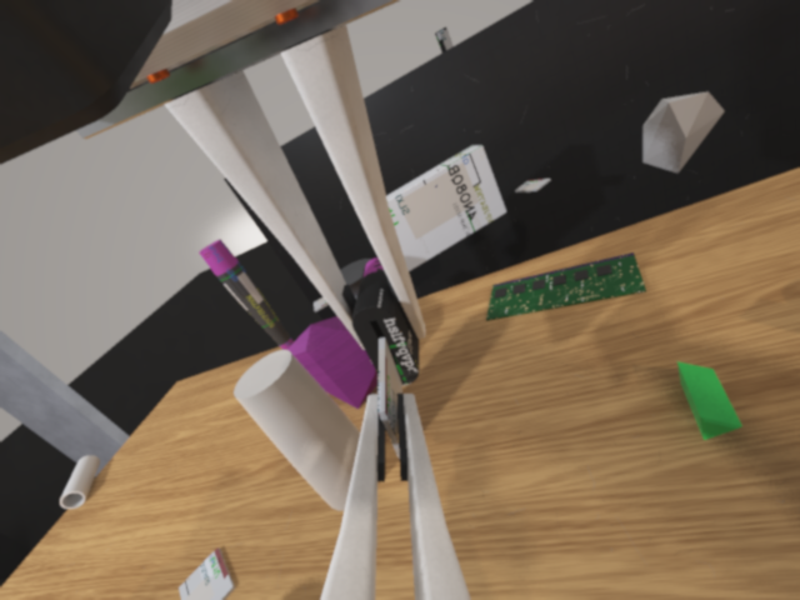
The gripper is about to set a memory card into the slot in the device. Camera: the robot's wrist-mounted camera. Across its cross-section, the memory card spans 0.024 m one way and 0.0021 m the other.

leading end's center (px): (390, 361)
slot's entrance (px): (384, 344)
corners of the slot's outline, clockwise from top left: (369, 321), (376, 320), (398, 364), (391, 365)
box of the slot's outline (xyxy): [369, 320, 398, 365]
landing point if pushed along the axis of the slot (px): (392, 344)
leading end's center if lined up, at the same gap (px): (382, 361)
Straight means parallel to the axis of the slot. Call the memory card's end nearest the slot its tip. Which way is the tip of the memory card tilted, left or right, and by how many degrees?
Left, 4 degrees
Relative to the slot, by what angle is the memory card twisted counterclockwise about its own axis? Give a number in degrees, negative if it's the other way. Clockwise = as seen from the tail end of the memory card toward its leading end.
-5
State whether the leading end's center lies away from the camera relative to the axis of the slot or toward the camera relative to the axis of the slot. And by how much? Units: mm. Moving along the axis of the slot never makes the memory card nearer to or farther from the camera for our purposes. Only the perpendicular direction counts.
0.4 mm toward
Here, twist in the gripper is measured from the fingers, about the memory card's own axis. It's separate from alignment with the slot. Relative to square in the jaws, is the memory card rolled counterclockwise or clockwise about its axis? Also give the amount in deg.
15° counterclockwise
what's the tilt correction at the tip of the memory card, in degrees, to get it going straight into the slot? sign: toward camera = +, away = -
+3°
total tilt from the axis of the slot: 5°
